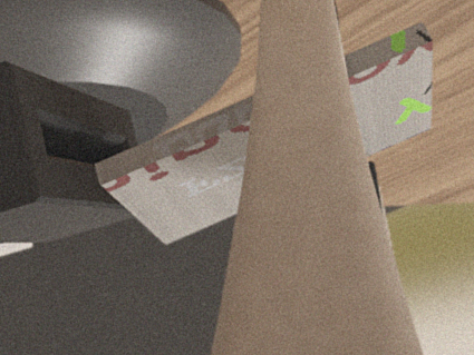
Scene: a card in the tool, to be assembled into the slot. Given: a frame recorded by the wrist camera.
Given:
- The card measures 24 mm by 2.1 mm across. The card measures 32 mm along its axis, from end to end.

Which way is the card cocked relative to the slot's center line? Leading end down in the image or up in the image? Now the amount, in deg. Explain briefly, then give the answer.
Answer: Leading end at (132, 209)
30 mm back along its center line: (409, 88)
If it were straight, that would be at (426, 123)
The difference has a component of 37.6 px up in the image
At about 10.35 px/mm, that's 37.6 / 10.35 = 3.6 mm
Its tail end leans asin(3.6 / 30) = 7° that way, so its leading end points down in the image
Answer: 7° down
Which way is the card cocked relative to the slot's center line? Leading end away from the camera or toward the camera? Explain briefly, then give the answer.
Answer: If it were straight, the card would be seen about 74° from end-on
It's seen about 81° from end-on
Its tail end leans 81 - 74 = 7° away from the camera, so its leading end points toward the camera
Answer: Toward
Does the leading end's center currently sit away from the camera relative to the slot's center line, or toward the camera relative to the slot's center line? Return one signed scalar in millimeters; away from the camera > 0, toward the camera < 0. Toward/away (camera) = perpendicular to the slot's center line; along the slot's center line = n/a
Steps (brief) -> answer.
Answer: Leading end at (132, 209), slot at (92, 146)
Gap along the axis ≈ 2.5 mm
Pushed straight in, it lands at (109, 216)
Its miss has a component of 3.0 px toward the camera
Scale that way ≈ 3.05 px/mm
Offset = 3.0 / 3.05 = 1.0 mm
Answer: -1.0
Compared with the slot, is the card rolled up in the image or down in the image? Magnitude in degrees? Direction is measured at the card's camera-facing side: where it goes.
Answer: 12° up
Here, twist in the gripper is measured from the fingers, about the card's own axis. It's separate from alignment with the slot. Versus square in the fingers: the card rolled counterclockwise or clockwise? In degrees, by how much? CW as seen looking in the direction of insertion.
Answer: 23° counterclockwise
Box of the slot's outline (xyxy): [41, 116, 133, 170]
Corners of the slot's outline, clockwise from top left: (41, 116), (127, 142), (133, 170), (49, 152)
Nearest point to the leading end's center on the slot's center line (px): (115, 139)
